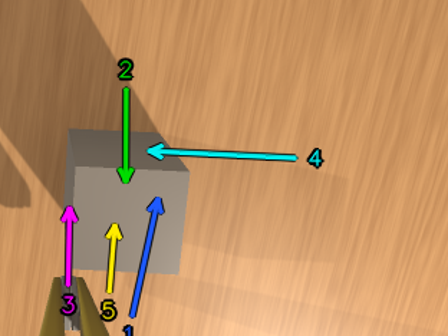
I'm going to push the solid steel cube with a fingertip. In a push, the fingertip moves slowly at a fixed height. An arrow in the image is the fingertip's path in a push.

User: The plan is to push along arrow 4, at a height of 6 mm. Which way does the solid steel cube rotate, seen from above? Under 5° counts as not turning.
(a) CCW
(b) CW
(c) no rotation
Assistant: a
